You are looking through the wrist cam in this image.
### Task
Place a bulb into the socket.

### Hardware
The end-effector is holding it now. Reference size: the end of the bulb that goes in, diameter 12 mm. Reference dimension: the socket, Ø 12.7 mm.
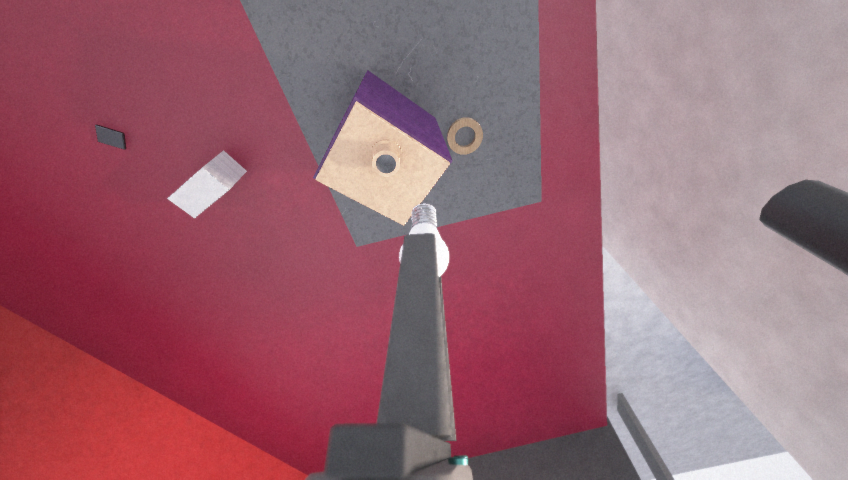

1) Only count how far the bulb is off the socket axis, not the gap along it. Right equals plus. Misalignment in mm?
19 mm

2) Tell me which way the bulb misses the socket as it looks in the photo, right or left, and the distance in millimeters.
Right, 19 millimeters

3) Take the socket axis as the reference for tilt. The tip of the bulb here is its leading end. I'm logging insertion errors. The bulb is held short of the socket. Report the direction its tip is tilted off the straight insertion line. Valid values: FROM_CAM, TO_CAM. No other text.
TO_CAM

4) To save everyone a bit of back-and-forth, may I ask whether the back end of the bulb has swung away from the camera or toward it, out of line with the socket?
Away
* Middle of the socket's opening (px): [386, 164]
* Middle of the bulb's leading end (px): [424, 211]
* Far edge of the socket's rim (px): [386, 173]
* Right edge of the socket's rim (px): [396, 163]
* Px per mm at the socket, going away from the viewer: 1.5
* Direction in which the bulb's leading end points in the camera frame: [0.00, -0.83, 0.56]
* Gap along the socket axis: 61 mm
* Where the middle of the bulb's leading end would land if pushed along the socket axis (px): [416, 162]
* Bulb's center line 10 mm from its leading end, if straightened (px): [425, 222]
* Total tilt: 20°
